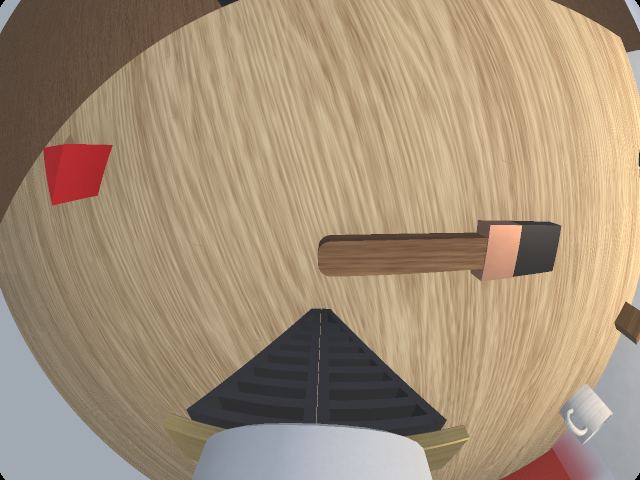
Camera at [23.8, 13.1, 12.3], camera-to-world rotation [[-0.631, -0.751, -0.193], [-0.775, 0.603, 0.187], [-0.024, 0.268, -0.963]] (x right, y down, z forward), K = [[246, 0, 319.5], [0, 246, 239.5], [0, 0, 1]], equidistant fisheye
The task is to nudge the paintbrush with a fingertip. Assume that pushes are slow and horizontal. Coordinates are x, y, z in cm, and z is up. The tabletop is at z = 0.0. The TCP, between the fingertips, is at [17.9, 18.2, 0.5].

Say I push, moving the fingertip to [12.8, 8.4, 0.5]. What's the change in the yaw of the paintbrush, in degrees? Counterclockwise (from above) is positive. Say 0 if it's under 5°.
0

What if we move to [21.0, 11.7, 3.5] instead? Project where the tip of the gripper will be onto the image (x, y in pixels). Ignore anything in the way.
[401, 208]
